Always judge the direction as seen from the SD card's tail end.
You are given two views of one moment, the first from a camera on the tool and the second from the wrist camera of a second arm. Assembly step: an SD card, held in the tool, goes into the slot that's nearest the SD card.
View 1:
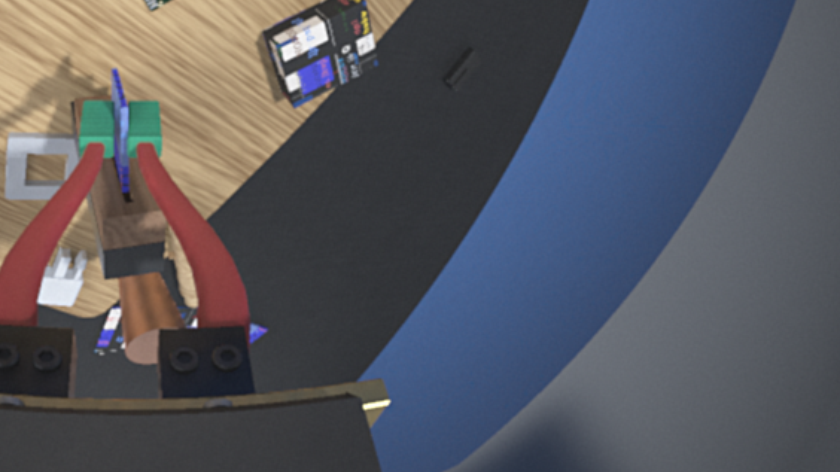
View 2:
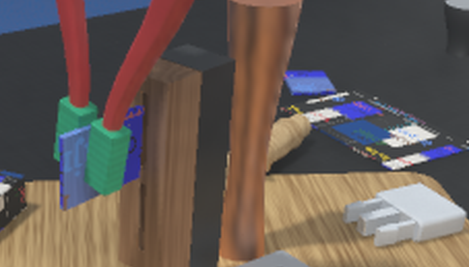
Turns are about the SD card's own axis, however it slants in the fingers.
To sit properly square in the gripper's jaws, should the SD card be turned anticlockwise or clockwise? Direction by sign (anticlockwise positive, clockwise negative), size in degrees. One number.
-8
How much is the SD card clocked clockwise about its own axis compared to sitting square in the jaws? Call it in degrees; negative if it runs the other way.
-8
